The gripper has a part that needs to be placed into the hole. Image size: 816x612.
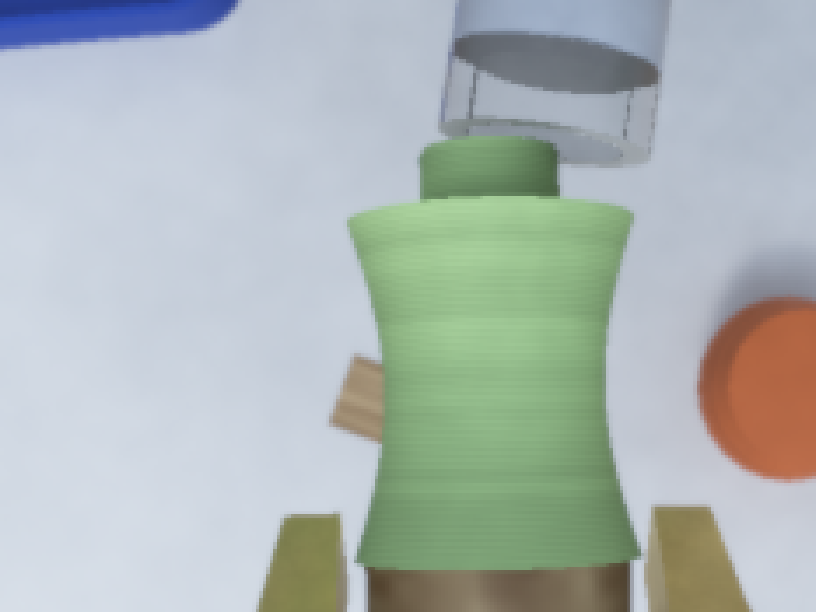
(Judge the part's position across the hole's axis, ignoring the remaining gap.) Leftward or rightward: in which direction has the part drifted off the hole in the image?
Leftward
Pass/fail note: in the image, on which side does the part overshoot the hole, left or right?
Left
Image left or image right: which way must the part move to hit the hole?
Image right
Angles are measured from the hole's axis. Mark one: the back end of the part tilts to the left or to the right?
right
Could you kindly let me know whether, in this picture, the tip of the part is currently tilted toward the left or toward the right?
The tip is tilted toward the left.
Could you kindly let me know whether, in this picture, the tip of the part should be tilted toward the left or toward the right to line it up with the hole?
The tip should be tilted toward the right.
